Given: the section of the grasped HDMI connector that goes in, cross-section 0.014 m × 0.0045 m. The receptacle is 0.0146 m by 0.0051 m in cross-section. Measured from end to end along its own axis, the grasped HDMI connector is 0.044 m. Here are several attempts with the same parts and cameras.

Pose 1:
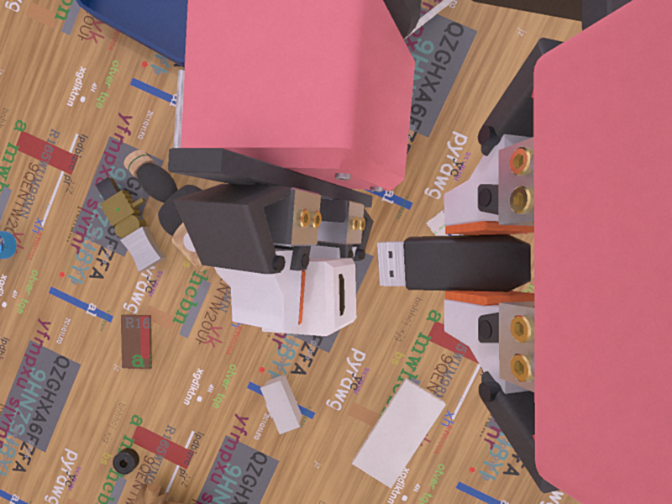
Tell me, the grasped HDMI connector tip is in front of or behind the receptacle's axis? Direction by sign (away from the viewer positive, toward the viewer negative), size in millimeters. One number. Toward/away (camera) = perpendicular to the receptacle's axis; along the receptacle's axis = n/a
-4
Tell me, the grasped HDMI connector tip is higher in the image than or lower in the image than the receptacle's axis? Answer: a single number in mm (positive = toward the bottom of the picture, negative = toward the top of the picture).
-11
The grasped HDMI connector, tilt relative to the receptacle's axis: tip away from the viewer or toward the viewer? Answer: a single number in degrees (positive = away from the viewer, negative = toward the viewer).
0
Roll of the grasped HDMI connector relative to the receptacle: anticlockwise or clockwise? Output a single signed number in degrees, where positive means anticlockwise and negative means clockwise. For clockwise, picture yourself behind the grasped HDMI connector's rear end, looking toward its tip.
+7
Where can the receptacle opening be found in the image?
[341, 294]
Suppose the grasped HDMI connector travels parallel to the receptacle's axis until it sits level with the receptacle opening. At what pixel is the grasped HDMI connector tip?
[337, 263]

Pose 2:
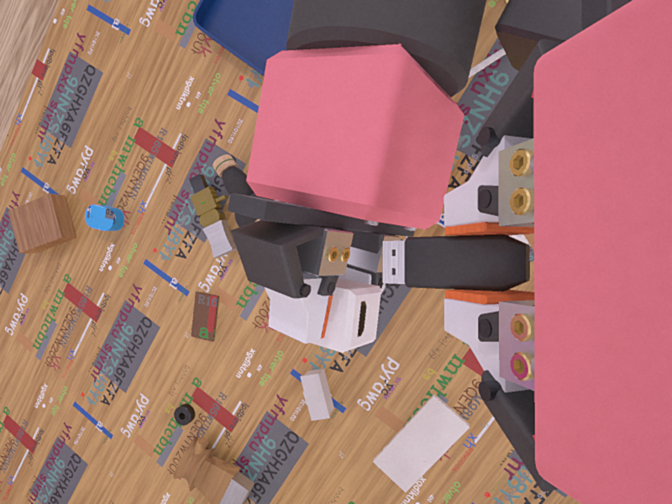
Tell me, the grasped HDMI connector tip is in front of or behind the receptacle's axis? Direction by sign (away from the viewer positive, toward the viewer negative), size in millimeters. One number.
-22
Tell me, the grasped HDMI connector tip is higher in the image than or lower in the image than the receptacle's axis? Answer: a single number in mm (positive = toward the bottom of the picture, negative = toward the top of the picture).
-22
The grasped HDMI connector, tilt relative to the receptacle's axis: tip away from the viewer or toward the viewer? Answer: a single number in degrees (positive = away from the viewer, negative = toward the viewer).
+2
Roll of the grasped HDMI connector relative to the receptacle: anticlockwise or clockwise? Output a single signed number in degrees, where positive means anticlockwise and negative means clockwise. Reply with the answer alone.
0
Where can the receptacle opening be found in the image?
[362, 318]
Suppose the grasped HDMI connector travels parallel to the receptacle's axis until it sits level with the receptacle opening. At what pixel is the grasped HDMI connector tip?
[345, 256]

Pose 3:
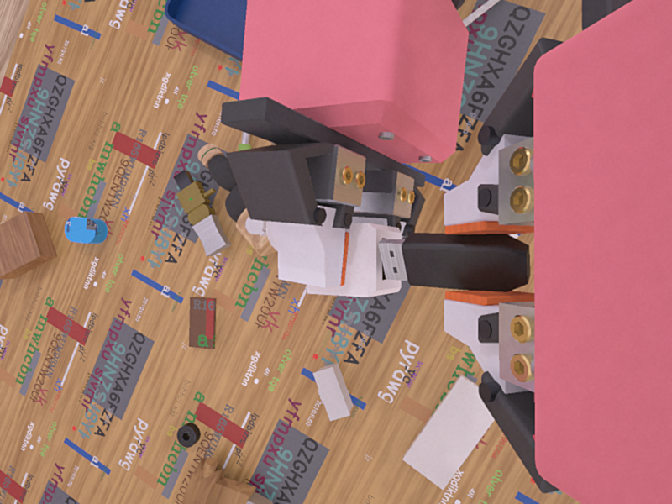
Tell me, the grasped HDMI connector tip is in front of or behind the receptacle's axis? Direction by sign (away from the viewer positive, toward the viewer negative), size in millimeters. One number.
-5
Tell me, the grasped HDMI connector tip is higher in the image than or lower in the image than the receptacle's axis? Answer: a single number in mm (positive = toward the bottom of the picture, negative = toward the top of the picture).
0
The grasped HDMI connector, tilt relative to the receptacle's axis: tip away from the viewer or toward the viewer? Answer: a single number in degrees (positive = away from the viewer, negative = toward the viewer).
0
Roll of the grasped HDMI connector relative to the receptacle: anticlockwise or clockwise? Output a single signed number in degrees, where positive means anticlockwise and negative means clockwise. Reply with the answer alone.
+31
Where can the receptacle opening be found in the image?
[385, 258]
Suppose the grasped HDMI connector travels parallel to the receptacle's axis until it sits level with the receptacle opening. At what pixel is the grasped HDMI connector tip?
[379, 258]

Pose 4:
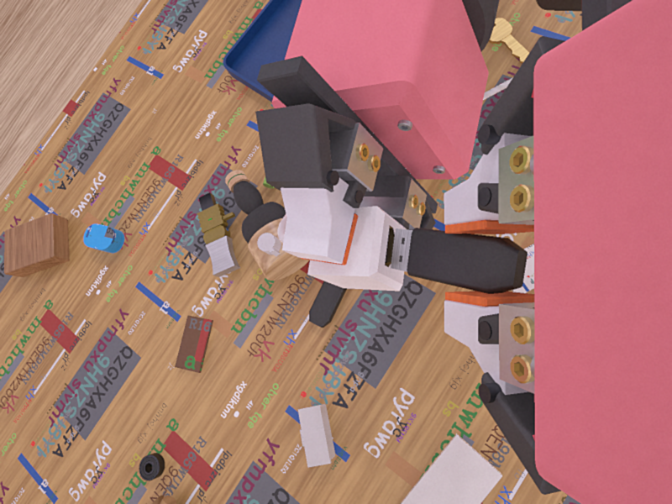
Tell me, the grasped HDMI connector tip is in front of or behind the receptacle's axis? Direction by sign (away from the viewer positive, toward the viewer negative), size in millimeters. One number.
+2
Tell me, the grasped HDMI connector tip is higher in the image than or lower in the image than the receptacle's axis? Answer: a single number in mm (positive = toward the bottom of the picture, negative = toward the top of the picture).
+1
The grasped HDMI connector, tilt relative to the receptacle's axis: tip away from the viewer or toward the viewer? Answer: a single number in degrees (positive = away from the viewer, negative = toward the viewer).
+16
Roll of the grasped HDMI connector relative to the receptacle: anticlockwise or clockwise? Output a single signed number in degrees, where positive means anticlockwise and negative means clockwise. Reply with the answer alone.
+15
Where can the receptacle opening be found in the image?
[390, 246]
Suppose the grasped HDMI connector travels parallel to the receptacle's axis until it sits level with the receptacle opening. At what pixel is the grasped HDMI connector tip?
[392, 248]

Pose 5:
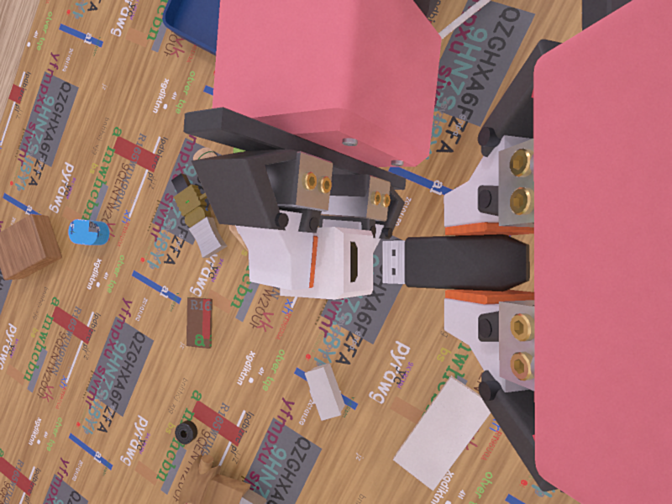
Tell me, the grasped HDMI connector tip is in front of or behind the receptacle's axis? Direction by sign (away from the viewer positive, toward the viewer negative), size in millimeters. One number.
0
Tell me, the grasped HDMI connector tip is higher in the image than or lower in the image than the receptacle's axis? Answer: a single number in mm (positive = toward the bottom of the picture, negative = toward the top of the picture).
0
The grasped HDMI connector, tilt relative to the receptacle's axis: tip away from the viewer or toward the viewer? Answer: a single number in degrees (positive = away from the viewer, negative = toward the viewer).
0
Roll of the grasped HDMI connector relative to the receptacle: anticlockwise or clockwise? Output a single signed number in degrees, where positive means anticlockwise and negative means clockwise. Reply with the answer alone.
0
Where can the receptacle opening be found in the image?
[354, 261]
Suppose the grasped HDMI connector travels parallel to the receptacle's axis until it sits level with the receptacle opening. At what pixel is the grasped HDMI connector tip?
[354, 261]

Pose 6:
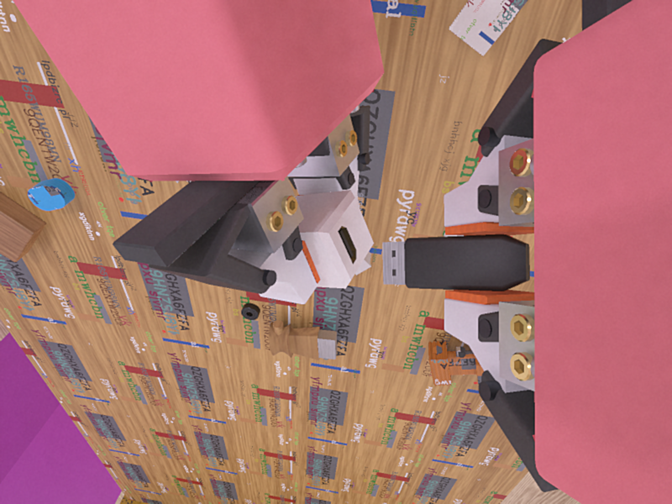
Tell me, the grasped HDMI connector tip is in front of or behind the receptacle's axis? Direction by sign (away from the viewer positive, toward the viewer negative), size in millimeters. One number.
+6
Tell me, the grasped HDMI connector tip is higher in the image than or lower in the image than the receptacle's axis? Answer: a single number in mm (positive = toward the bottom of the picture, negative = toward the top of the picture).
+7
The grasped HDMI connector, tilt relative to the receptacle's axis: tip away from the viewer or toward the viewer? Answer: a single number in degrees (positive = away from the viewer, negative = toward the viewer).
0
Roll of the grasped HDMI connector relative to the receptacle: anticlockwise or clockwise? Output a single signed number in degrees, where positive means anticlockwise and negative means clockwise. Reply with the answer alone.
-39
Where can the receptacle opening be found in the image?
[348, 243]
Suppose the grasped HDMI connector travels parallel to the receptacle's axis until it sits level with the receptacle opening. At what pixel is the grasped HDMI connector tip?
[357, 262]

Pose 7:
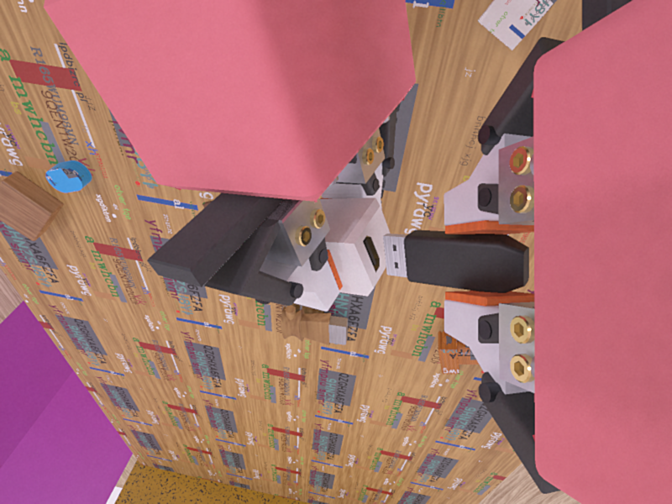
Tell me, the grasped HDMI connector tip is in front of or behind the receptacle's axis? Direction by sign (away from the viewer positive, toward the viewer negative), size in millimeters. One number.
+2
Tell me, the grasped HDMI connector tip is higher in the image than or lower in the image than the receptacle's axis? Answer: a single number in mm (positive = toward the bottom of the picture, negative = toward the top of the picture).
0
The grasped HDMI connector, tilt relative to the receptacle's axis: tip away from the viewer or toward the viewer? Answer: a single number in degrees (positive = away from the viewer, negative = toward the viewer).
+2
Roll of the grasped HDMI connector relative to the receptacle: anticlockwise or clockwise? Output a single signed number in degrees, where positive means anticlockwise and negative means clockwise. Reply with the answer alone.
-22
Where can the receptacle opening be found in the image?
[372, 252]
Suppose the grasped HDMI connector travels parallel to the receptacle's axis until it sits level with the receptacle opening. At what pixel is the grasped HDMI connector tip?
[375, 252]

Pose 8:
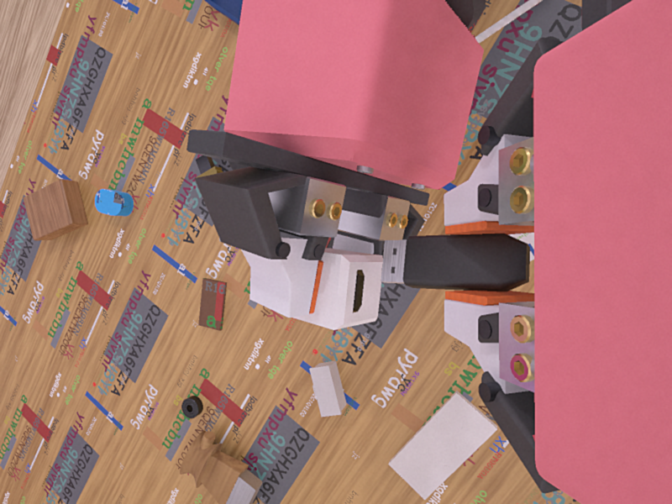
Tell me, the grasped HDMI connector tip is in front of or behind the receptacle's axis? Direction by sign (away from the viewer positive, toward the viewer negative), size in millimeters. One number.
+4
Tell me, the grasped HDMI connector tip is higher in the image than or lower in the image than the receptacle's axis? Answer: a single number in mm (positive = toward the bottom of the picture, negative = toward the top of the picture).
-11
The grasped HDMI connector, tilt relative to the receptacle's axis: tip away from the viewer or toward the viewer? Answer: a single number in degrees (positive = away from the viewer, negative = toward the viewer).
-3
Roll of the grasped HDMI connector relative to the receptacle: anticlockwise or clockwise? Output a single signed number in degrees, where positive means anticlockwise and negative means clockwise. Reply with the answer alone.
-12
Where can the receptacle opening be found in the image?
[359, 291]
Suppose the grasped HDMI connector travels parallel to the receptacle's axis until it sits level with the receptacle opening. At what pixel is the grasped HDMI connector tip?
[371, 259]
